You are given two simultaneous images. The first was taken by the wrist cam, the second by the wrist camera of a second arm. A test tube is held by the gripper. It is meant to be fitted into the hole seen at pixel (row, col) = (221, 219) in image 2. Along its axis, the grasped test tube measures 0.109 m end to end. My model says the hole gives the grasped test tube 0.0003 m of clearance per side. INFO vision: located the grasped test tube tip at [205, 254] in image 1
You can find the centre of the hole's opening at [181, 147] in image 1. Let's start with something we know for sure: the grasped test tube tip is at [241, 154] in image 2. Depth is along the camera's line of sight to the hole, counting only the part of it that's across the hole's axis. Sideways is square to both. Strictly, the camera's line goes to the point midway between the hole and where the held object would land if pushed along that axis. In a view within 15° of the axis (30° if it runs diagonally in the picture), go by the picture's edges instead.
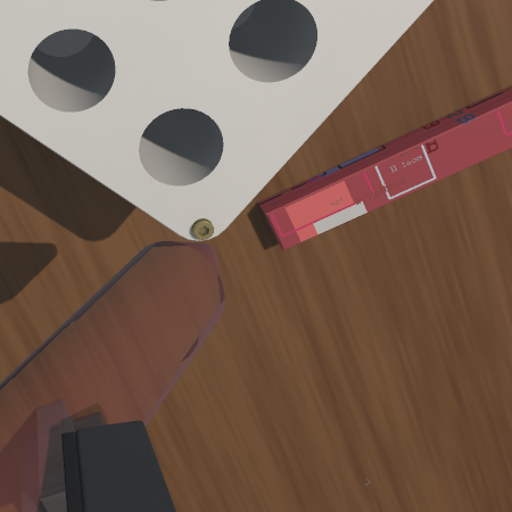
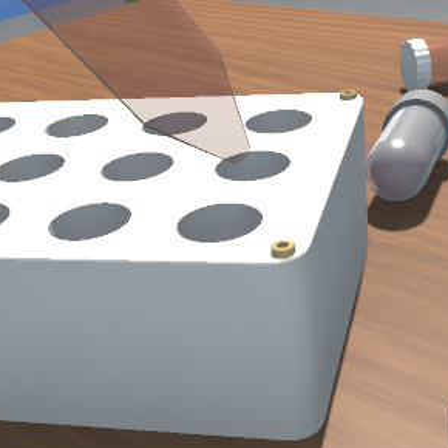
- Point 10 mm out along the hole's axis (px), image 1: [189, 164]
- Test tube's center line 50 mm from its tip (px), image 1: [112, 362]
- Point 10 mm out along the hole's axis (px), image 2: [213, 184]
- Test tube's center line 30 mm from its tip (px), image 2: [141, 45]
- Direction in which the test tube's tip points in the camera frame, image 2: [0.60, 0.54, 0.59]
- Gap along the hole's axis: 22 mm
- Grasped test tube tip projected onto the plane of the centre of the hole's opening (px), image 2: [253, 247]
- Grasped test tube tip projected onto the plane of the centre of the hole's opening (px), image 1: [184, 208]

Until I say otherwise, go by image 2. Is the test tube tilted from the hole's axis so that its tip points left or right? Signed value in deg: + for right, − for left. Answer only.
33

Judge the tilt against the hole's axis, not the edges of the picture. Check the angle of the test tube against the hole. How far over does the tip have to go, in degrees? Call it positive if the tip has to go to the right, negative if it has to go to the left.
-33°

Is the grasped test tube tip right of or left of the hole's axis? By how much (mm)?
Right, 7 mm

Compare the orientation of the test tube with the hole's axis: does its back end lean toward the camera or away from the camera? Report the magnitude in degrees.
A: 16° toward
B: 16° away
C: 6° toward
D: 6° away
C

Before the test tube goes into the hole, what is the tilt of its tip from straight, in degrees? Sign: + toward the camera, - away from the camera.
-6°

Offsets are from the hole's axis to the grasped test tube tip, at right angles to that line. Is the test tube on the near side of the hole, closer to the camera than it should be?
Yes

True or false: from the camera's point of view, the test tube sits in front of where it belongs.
True
